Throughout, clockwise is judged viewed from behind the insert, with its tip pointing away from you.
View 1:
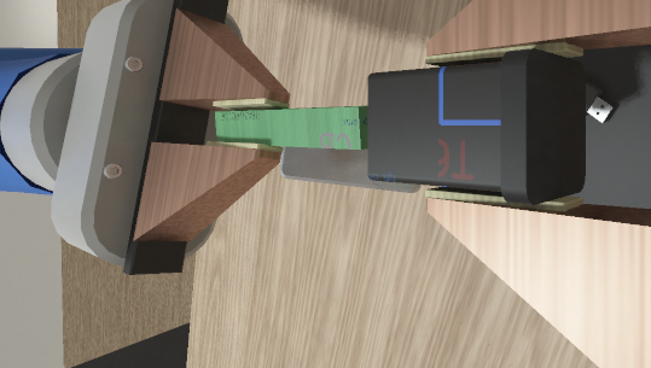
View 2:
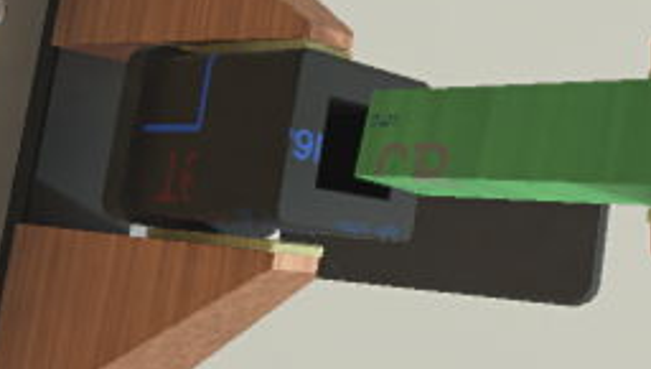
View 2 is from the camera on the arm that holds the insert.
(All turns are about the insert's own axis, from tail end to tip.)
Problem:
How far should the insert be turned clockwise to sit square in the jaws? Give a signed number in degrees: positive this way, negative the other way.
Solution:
-14
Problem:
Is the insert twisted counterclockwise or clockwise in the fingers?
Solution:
clockwise
